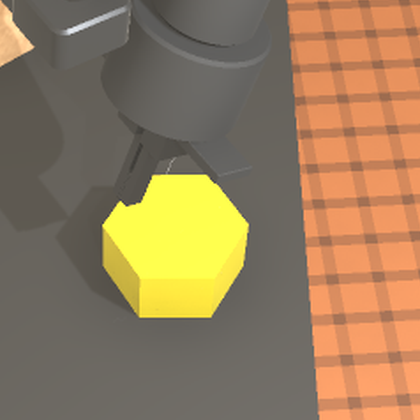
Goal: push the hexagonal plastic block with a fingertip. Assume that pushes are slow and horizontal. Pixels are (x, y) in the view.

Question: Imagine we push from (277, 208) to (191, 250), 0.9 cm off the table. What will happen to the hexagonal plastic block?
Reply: It slides along with almost no turn.
